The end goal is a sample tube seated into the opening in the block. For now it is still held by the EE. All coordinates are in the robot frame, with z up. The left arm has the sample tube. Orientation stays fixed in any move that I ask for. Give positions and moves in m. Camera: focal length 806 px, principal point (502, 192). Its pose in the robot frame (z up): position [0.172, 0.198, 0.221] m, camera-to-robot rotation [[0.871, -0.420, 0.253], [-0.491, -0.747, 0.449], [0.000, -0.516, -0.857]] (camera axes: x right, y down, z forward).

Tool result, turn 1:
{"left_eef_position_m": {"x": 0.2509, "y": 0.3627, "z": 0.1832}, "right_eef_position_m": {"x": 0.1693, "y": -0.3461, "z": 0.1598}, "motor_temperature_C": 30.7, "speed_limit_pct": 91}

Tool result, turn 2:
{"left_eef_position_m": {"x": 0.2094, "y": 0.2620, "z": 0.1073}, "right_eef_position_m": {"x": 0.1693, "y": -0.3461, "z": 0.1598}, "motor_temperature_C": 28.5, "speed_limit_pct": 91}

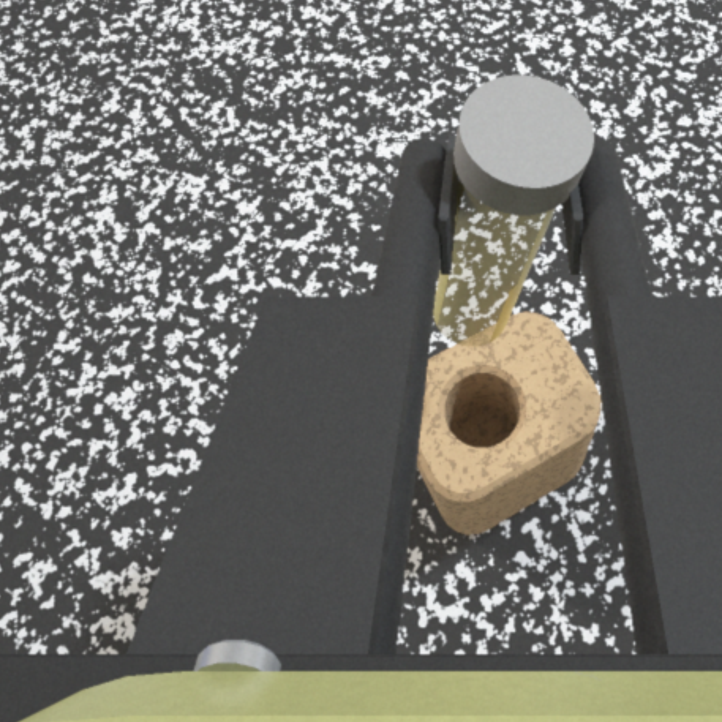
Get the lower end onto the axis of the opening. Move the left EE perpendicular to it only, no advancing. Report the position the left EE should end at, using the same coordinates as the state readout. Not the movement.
{"x": 0.2056, "y": 0.2511, "z": 0.1073}
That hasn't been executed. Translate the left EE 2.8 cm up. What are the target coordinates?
{"x": 0.2094, "y": 0.2620, "z": 0.1353}
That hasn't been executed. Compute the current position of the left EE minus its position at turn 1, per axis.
{"x": -0.0415, "y": -0.1007, "z": -0.0759}
